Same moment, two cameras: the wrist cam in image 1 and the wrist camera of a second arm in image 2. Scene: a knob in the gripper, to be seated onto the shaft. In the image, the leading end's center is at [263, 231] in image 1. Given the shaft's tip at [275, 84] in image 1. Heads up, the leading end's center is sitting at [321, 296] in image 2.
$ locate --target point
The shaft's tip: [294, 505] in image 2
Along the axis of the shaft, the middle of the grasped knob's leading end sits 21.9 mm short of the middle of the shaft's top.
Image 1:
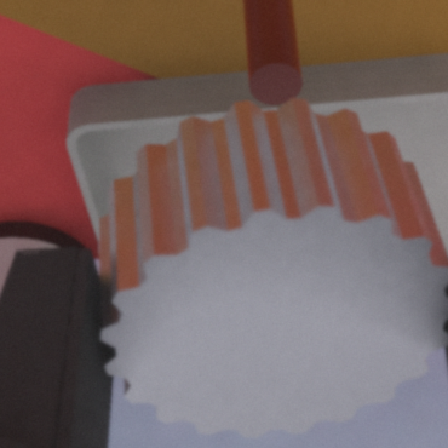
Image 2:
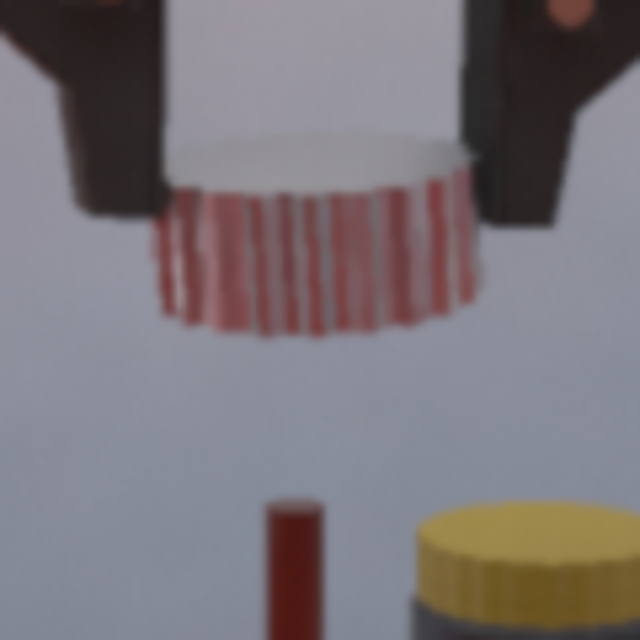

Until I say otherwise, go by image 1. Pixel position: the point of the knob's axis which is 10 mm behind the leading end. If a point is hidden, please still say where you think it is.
[277, 305]
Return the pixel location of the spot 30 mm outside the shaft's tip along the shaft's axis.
[296, 292]
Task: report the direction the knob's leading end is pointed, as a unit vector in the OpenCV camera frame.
[-0.14, -0.74, 0.65]
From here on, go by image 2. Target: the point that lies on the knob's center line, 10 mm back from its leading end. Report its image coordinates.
[315, 200]
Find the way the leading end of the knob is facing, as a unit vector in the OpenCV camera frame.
[0.01, 0.95, 0.32]
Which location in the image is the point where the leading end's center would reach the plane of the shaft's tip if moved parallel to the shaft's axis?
[320, 503]
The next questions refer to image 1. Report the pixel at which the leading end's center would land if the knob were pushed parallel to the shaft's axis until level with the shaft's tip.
[252, 87]
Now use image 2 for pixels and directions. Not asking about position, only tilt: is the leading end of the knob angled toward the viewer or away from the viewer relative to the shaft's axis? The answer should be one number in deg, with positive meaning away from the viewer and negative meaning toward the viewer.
5.3
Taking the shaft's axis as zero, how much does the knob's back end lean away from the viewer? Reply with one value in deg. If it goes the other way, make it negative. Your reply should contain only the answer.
-5.3
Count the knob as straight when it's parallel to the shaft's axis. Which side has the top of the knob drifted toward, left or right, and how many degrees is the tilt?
Left, 3.4°
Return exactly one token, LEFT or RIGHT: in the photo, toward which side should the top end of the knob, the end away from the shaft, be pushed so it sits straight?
RIGHT
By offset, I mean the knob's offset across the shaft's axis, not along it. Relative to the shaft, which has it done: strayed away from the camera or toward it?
away
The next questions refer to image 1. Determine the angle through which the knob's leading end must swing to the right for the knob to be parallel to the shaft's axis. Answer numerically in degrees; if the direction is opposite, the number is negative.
4.6
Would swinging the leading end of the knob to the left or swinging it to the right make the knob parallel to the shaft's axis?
Right
